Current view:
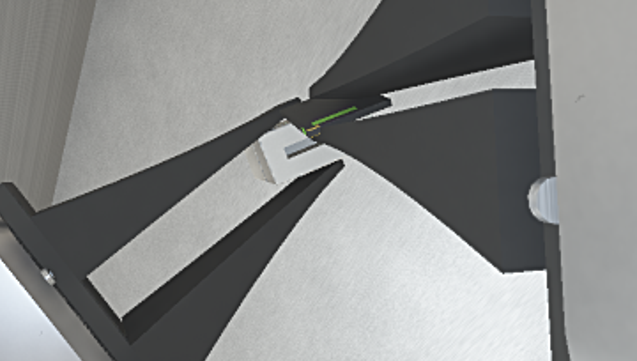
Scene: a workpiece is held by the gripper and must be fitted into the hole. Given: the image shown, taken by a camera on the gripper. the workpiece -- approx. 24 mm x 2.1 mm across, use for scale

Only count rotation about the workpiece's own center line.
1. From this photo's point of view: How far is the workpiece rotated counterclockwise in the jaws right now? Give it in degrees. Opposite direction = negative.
+20
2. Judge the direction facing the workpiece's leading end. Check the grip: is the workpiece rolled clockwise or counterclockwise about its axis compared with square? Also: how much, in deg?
Clockwise, 20 degrees
